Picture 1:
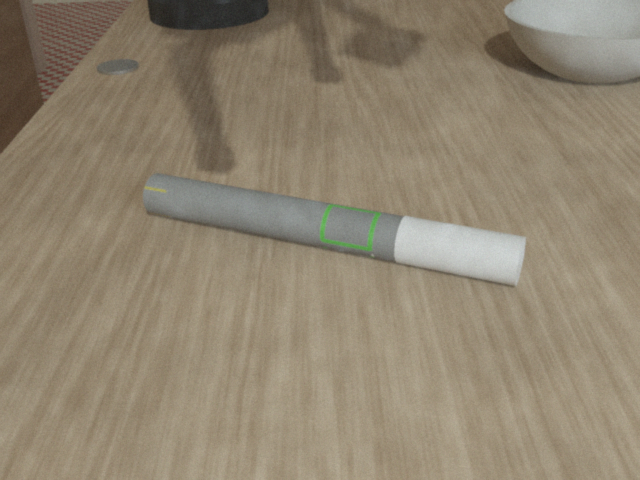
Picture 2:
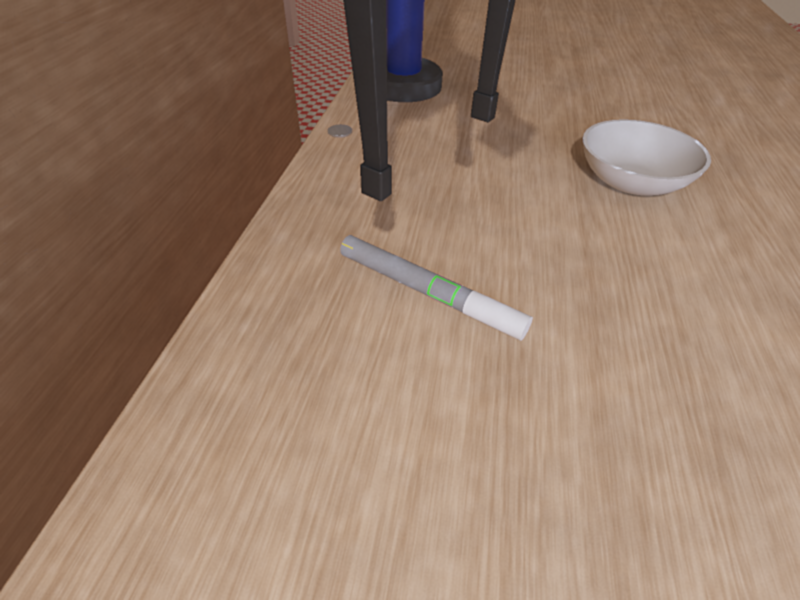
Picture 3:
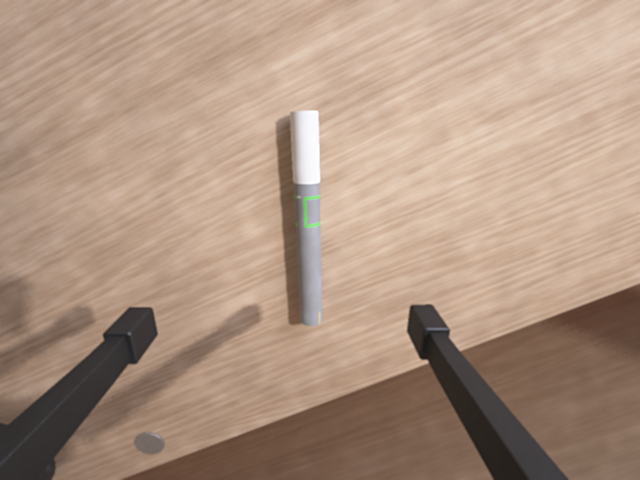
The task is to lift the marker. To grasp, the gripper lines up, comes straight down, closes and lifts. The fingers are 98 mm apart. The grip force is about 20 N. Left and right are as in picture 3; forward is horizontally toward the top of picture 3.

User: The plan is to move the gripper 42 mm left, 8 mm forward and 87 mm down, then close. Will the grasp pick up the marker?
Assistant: No

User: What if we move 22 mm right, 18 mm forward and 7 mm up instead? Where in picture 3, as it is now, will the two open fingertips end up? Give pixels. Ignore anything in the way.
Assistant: (201, 288) and (477, 286)

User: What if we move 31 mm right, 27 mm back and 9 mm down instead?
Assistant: (246, 359) and (462, 355)

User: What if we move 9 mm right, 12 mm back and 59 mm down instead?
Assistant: (223, 278) and (391, 277)

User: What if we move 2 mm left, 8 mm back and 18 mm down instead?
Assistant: (174, 312) and (391, 310)

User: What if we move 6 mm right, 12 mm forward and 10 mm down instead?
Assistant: (177, 280) and (418, 279)

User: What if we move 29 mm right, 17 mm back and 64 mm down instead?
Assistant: (259, 282) and (420, 281)

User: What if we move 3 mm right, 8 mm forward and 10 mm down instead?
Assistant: (171, 289) and (410, 287)

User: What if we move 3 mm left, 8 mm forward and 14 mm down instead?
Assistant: (161, 284) and (393, 283)
